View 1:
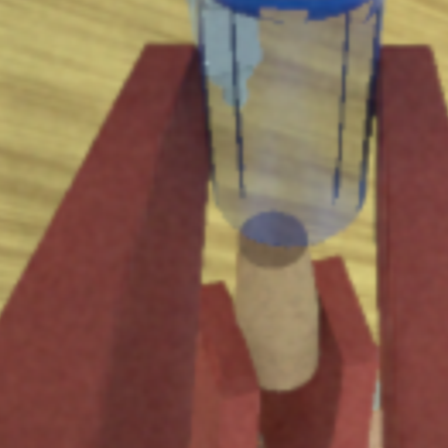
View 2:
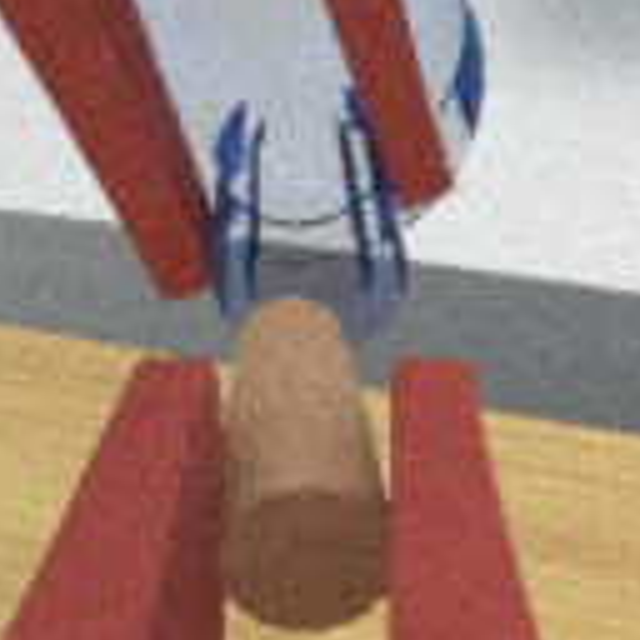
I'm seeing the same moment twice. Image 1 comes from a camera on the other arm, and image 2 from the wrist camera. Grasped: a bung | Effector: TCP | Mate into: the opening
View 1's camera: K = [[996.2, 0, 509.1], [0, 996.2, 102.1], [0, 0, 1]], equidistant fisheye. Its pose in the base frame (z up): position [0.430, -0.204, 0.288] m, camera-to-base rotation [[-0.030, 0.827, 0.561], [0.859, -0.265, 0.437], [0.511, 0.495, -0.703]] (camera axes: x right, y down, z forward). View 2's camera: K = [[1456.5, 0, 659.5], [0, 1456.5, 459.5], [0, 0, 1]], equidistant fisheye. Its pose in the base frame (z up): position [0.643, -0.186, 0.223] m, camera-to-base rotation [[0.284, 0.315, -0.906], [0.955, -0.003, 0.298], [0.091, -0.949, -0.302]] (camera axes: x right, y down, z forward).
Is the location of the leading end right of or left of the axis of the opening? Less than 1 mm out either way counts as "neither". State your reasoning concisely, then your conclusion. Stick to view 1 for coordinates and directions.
Leading end at (272, 239), opening at (289, 184)
Gap along the axis ≈ 12.0 mm
Pushed straight in, it lands at (270, 183)
Its miss has a component of 18.9 px left
Scale that way ≈ 8.12 px/mm
Offset = 18.9 / 8.12 = 2.3 mm
Final answer: Left
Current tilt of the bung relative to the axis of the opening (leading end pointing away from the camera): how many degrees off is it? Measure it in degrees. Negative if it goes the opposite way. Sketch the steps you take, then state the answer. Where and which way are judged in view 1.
Leading end at (272, 239)
30 mm back along its center line: (278, 348)
If it were straight, that would be at (278, 348)
The difference has a component of 0.0 px toward the camera
At about 5.59 px/mm, that's 0.0 / 5.59 = 0.0 mm
Its back end leans asin(0.0 / 30) = 0° that way
Final answer: 0
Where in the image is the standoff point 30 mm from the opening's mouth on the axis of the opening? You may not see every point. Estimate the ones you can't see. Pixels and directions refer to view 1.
(292, 310)
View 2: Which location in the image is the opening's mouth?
(310, 276)
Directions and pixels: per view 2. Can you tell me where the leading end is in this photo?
(291, 344)
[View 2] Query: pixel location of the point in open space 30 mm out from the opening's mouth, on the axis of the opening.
(326, 444)
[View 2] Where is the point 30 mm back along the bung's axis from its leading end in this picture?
(306, 546)
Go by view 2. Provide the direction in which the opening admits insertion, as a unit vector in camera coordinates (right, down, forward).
[-0.25, -0.54, 0.80]
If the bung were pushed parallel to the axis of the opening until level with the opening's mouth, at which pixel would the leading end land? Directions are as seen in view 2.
(287, 285)
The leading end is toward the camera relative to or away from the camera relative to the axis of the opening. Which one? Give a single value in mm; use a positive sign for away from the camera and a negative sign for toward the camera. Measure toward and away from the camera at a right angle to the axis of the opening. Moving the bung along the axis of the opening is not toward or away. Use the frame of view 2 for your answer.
+0.7
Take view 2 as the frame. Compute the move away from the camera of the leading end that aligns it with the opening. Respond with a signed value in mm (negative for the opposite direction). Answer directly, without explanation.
-0.7
